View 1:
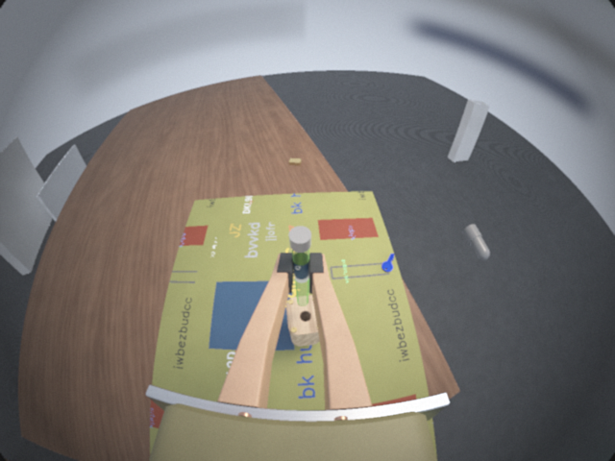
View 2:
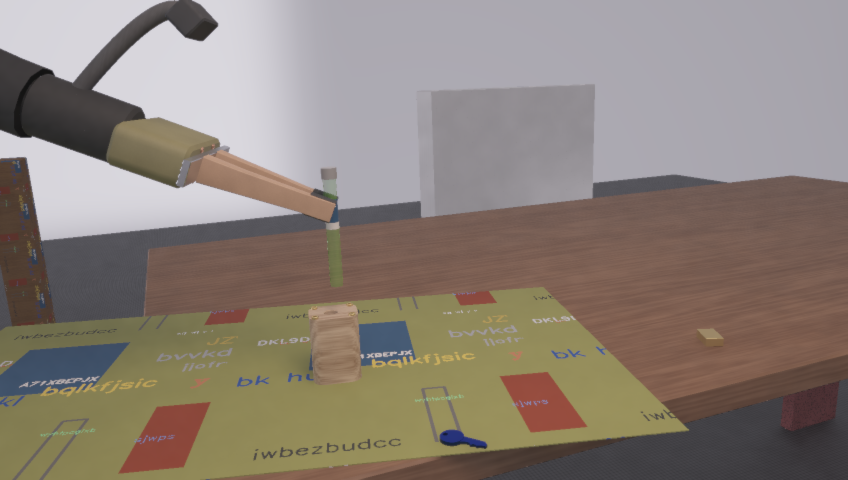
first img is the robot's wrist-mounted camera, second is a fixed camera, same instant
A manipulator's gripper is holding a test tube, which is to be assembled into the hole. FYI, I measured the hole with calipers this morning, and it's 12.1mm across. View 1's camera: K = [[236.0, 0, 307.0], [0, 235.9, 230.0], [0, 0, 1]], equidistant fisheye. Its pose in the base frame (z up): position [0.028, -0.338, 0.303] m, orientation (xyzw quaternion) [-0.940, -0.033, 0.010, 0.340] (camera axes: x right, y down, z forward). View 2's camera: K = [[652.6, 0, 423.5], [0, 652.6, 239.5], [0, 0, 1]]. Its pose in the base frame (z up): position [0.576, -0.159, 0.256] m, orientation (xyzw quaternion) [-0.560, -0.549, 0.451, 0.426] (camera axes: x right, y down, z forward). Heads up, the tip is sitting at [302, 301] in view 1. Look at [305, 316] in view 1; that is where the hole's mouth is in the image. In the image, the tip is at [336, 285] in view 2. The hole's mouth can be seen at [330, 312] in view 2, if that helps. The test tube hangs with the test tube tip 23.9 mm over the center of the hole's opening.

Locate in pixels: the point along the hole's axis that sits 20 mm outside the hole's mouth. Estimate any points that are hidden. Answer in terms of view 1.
[305, 309]

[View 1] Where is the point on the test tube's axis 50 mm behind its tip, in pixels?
[301, 277]

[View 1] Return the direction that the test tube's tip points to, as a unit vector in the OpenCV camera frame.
[0.00, 0.64, 0.77]

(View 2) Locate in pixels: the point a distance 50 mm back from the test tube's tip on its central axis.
[332, 230]

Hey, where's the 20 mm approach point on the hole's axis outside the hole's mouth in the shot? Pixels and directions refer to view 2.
[329, 291]

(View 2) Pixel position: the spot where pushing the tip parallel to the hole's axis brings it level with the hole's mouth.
[338, 310]

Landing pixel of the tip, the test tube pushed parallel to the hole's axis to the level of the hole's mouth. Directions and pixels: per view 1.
[303, 309]

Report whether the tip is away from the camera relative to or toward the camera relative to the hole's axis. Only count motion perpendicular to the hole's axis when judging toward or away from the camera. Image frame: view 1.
Away
